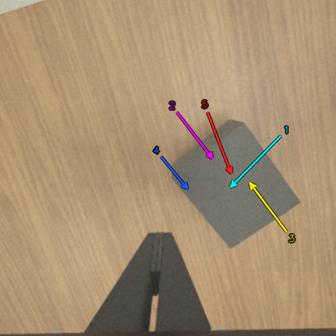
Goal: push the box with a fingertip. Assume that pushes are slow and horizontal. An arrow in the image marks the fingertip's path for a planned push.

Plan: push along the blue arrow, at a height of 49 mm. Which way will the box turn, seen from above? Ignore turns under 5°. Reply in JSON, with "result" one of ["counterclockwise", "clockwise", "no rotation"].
{"result": "counterclockwise"}
